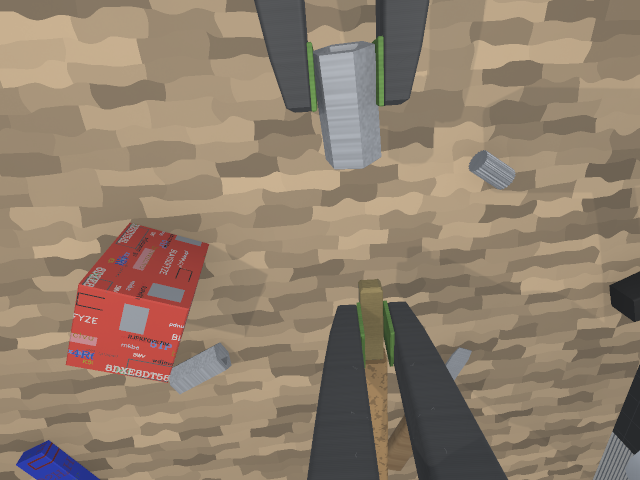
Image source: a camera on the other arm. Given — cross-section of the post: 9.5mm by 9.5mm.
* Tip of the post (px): (370, 283)
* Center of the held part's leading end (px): (353, 158)
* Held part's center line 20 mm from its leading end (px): (347, 103)
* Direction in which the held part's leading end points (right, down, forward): [0.15, 0.82, 0.56]
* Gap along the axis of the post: 52.4 mm
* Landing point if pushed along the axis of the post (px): (358, 282)
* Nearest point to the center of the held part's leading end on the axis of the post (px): (367, 158)
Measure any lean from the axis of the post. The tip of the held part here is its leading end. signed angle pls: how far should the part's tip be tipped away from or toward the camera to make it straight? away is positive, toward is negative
-10°
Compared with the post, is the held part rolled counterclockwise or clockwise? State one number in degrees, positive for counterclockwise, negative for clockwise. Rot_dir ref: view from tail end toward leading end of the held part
-15
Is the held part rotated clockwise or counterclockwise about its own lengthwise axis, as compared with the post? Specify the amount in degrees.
15° clockwise
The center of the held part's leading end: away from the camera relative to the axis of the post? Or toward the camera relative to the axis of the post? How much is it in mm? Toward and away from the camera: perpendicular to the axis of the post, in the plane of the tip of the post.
0.7 mm away
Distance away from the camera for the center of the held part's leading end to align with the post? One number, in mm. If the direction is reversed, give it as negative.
-0.7
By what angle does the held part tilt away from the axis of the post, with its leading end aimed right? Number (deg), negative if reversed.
3
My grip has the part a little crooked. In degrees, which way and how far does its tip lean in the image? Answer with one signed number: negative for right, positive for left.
-3°
